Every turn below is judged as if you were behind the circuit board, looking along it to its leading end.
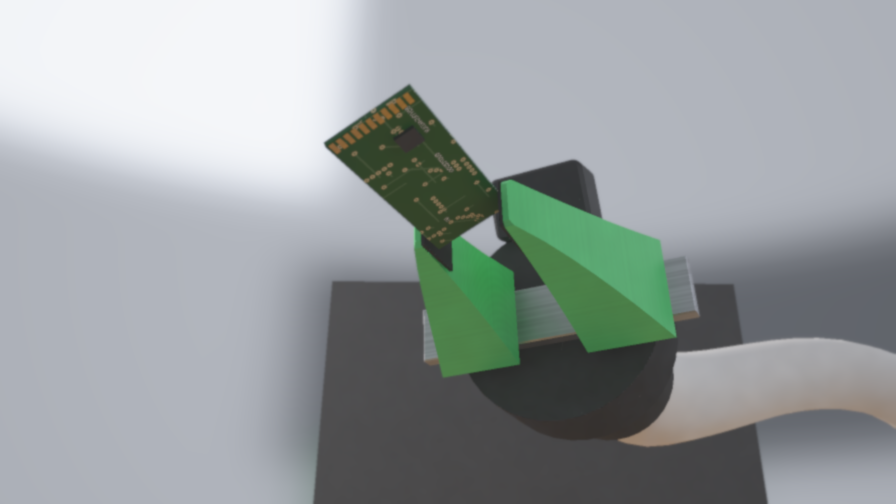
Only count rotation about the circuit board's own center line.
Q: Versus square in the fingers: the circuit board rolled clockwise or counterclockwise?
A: Clockwise
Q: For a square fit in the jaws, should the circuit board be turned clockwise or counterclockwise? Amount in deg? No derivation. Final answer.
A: Counterclockwise, 21°
